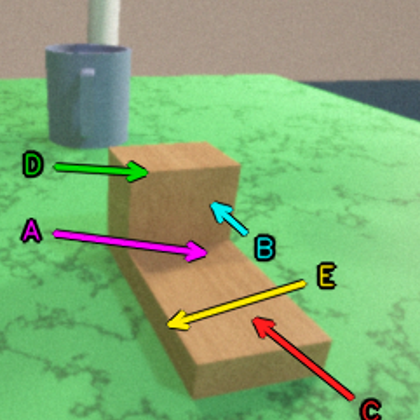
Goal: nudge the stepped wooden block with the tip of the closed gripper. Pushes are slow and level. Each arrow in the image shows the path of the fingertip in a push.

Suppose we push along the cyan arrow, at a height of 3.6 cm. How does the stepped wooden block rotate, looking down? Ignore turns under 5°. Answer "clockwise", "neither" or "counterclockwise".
counterclockwise
